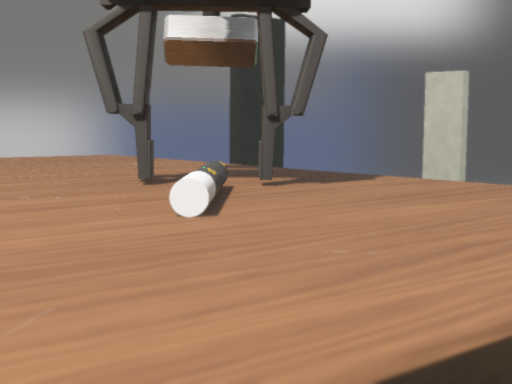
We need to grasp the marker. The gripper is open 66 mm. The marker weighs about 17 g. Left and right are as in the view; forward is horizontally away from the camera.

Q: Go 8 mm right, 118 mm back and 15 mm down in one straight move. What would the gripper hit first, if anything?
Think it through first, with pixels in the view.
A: Path of the gripper's tip: (205, 178) to (205, 227)
Height above the table: 4 mm to -10 mm
After 33 mm, a finger hits the table at (262, 188).
Answer: The table
